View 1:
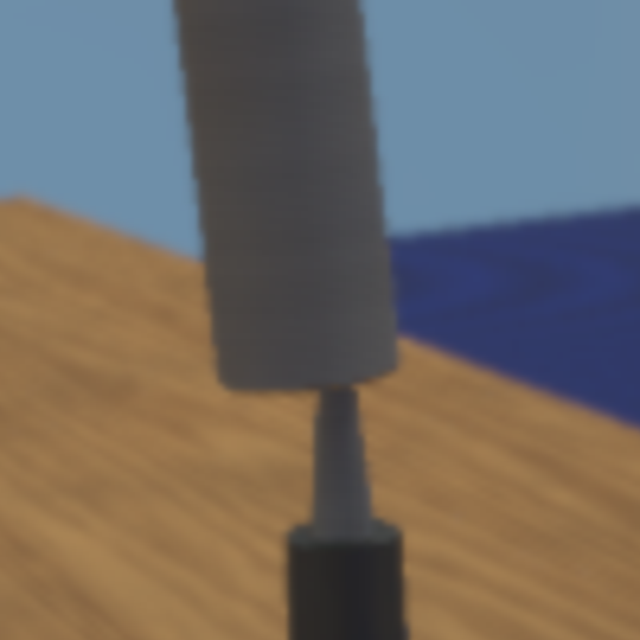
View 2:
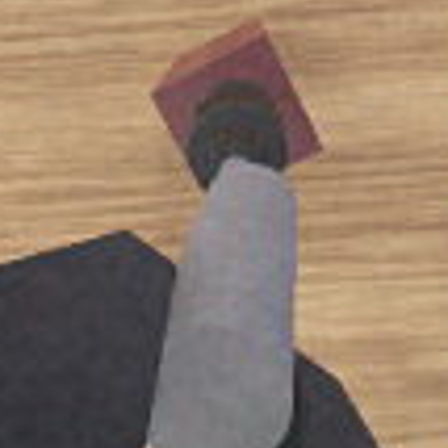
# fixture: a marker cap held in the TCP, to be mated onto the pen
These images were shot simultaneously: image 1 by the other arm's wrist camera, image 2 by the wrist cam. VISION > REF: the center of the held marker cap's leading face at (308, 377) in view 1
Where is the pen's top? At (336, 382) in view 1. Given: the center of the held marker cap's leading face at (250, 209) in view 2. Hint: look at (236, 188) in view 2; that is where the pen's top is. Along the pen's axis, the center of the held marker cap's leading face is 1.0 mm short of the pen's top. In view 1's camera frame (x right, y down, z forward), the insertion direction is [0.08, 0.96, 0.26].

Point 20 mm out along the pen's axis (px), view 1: (317, 54)
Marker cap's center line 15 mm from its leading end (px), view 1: (281, 128)
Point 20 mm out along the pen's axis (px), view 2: (235, 231)
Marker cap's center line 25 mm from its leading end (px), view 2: (236, 279)
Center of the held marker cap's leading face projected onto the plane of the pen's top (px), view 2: (250, 207)
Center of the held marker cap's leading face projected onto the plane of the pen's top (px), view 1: (309, 392)

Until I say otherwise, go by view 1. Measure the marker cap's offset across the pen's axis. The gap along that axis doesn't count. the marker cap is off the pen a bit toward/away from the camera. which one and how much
toward, 2.4 mm

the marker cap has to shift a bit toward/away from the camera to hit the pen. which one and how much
away, 2.4 mm
